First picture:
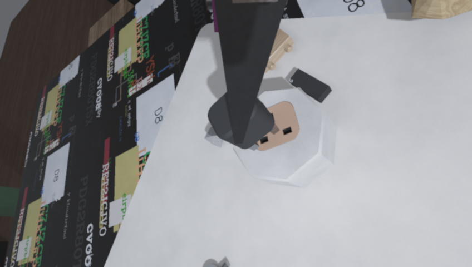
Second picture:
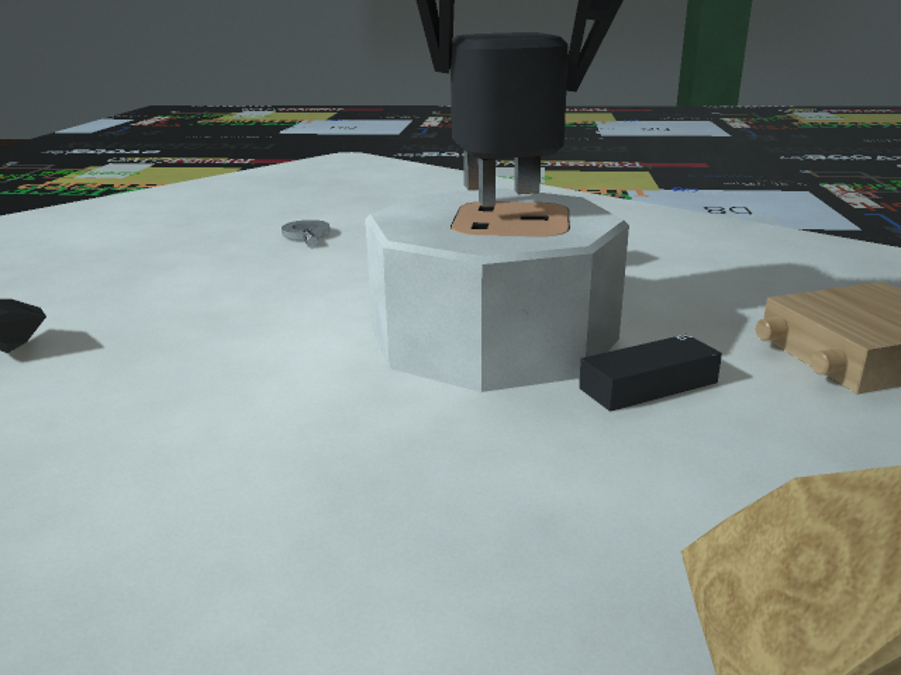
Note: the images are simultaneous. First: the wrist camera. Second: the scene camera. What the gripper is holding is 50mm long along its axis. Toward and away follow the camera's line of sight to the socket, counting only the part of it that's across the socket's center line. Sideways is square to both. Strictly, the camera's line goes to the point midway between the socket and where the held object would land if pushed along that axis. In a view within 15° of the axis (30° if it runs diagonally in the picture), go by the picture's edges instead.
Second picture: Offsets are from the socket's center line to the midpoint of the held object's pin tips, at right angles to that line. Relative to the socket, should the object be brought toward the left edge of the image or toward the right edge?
It should be brought toward the right edge.
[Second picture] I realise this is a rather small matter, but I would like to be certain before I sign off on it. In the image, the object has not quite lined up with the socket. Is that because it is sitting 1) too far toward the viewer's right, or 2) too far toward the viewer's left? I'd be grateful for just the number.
2
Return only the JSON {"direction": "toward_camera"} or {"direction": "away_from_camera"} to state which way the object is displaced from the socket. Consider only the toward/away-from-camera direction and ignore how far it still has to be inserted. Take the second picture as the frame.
{"direction": "away_from_camera"}
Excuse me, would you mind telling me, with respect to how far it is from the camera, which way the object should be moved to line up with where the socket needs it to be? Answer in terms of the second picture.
Nearer the camera
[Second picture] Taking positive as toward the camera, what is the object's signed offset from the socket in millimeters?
-10 mm
